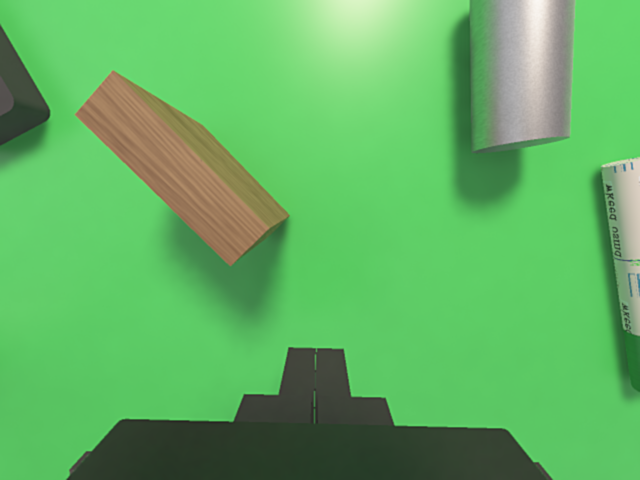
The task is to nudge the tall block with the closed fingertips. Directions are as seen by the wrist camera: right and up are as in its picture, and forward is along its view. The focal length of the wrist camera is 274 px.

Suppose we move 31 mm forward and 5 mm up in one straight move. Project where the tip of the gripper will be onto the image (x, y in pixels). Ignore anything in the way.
[316, 336]

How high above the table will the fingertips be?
13 mm

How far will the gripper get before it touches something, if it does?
All the way

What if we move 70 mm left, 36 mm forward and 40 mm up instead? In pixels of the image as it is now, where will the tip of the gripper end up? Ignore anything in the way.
[198, 274]

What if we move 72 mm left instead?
[159, 371]

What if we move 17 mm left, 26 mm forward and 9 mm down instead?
[285, 364]

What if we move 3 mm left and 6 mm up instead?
[309, 356]
